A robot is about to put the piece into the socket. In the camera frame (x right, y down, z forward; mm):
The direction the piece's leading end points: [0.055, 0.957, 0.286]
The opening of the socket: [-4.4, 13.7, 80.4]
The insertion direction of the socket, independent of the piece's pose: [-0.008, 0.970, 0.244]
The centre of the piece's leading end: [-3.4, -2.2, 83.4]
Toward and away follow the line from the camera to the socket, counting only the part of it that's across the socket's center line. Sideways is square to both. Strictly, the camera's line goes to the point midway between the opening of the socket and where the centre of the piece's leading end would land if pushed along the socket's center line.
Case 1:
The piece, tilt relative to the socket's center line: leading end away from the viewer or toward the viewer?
Away
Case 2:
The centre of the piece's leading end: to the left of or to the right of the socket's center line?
Right
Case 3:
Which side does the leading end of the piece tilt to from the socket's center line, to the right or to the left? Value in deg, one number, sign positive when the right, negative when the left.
4
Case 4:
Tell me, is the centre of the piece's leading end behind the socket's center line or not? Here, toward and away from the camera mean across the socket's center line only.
Yes
